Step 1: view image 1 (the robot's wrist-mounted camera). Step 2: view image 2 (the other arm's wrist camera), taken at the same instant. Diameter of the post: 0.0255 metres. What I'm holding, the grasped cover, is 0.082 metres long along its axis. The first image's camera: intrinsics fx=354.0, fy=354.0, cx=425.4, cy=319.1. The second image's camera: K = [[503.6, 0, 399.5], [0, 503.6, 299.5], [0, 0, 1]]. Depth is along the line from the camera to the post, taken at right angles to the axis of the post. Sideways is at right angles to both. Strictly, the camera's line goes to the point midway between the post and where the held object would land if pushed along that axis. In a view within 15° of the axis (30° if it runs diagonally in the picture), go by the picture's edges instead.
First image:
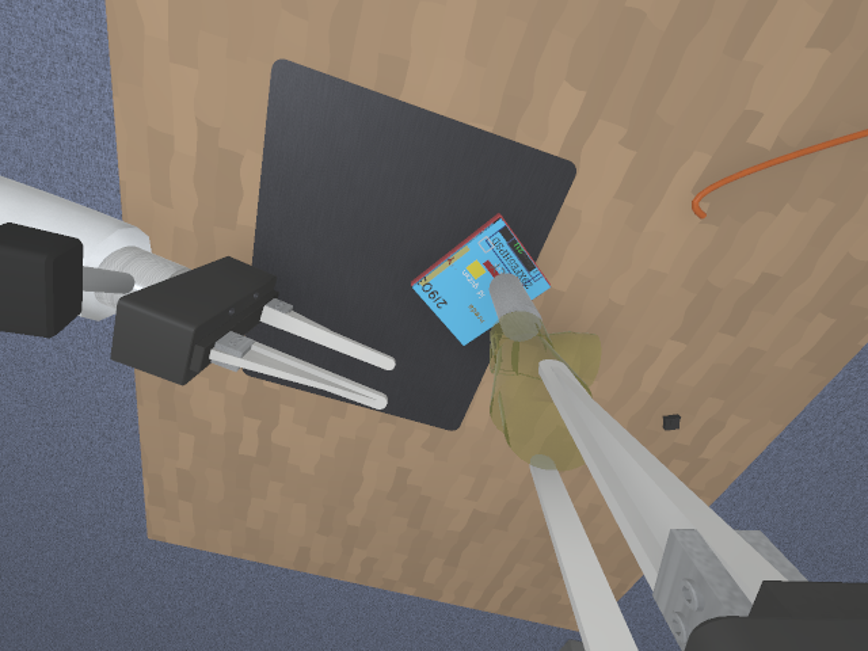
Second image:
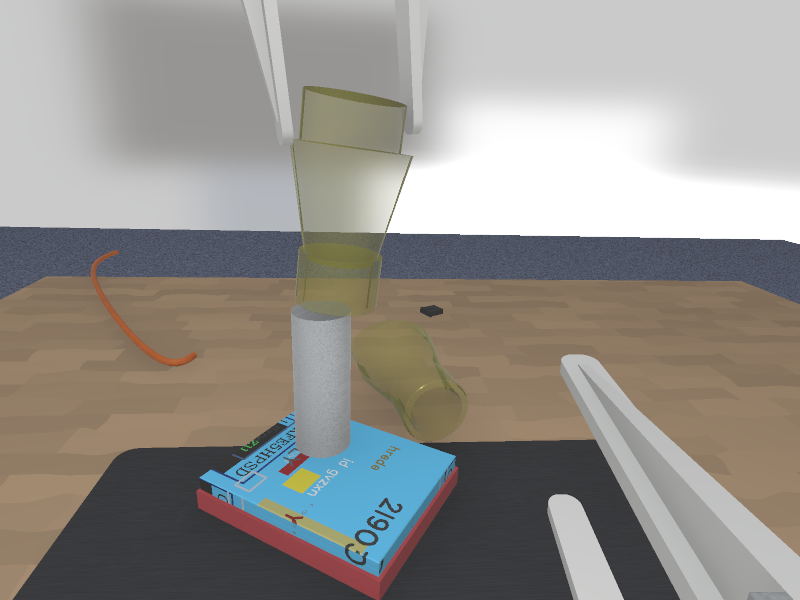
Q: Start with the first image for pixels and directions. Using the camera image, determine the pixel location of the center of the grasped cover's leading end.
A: (517, 334)
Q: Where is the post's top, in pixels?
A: (521, 323)
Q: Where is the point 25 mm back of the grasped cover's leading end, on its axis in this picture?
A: (524, 358)
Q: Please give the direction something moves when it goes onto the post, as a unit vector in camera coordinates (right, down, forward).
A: [0.04, -0.43, 0.90]
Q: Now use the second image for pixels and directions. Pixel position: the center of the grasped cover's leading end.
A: (335, 302)
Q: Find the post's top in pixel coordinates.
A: (321, 310)
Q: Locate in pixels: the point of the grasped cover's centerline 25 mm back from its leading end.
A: (341, 245)
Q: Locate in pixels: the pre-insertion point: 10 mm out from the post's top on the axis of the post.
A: (320, 287)
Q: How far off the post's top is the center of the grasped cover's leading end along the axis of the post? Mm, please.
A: 4 mm
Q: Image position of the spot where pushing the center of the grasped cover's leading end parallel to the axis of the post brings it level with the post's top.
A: (335, 311)
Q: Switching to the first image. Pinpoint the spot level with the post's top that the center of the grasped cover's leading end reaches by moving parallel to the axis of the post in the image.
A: (516, 331)
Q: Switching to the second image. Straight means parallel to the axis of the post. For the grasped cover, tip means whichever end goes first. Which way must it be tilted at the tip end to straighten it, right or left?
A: right
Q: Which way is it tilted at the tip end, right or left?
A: left
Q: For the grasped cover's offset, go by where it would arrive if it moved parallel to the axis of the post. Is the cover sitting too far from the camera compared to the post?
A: No
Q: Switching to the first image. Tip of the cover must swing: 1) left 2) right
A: 1
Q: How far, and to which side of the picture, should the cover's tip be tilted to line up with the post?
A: 3° to the left
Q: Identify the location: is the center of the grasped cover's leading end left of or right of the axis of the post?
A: Left
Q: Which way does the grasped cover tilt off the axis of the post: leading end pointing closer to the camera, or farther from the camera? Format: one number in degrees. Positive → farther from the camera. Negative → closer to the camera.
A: -5
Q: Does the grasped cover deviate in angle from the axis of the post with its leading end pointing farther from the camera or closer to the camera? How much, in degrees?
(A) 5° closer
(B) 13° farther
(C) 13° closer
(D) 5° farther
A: A
